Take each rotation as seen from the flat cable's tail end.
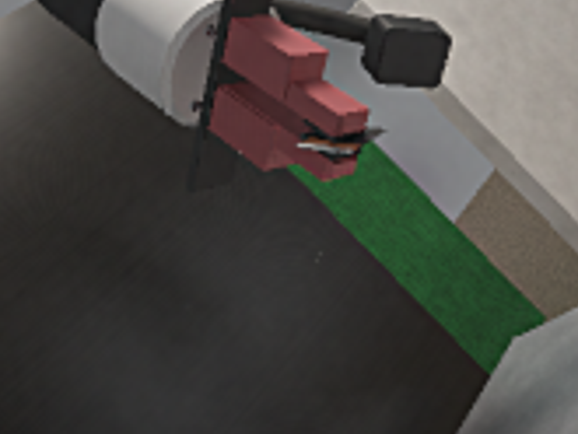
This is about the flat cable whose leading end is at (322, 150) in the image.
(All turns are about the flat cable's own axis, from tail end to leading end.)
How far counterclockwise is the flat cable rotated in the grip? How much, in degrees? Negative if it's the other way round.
-16
